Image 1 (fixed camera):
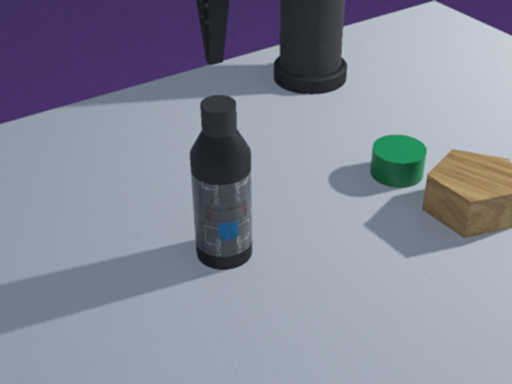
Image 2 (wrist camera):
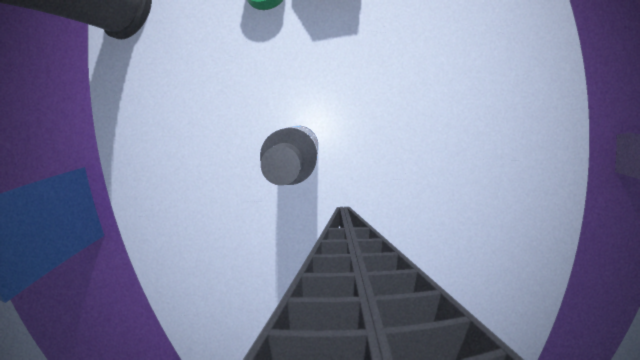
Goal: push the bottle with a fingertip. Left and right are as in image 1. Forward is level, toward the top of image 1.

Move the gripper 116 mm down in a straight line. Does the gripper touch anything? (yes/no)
no
